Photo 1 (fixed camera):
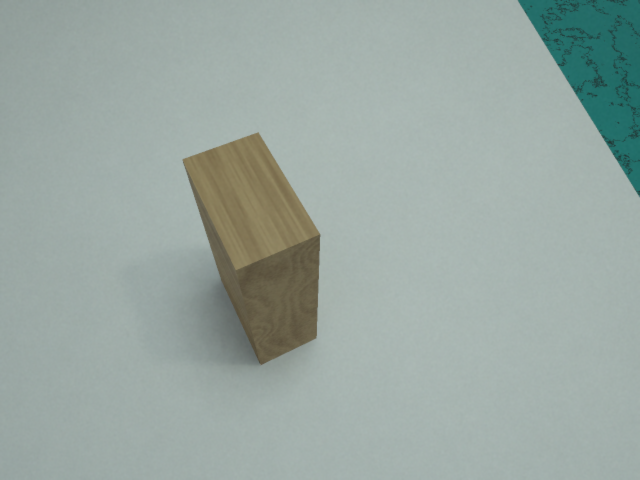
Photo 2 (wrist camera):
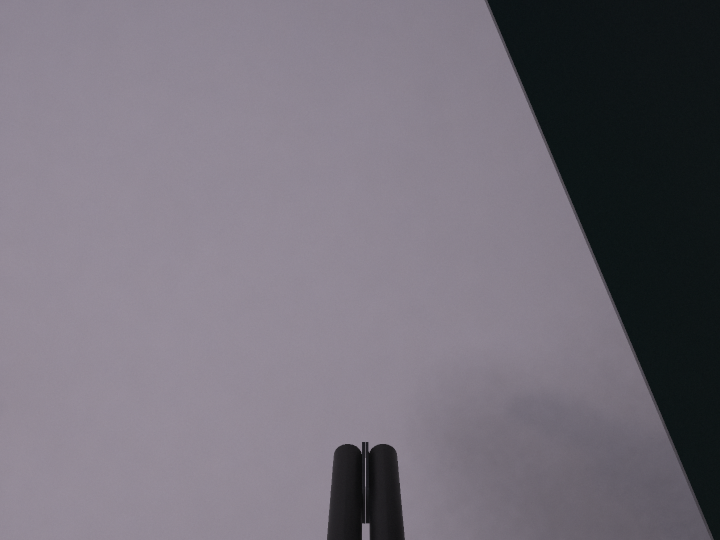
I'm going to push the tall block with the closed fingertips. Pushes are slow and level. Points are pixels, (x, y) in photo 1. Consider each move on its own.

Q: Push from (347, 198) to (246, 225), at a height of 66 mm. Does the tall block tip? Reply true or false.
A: true

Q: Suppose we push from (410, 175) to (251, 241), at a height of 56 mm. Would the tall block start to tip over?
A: Yes.

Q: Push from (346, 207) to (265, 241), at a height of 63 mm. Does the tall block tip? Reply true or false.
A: true

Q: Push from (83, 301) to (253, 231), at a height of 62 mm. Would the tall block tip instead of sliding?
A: Yes.
